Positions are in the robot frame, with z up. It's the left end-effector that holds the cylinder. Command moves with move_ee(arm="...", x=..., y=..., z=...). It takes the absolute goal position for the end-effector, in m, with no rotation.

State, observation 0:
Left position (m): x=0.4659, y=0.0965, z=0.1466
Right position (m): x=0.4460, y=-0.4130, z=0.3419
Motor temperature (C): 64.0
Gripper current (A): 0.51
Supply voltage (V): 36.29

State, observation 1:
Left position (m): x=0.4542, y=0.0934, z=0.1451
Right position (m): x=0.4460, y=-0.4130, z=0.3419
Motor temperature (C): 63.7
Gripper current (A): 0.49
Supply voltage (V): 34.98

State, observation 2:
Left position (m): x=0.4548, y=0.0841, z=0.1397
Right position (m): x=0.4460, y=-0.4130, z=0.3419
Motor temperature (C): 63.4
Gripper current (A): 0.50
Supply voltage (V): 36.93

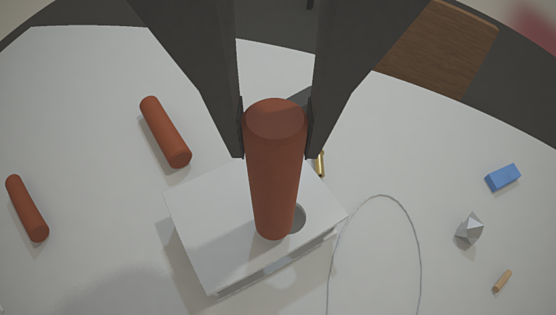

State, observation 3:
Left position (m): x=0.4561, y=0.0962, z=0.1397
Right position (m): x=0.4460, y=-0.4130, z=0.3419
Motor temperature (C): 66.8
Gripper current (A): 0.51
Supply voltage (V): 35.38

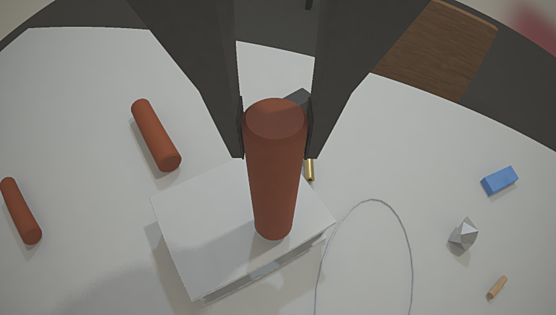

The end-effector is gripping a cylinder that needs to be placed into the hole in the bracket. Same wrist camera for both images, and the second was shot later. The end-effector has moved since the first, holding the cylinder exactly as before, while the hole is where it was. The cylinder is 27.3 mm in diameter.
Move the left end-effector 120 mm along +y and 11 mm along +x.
move_ee(arm="left", x=0.4671, y=0.2162, z=0.1397)
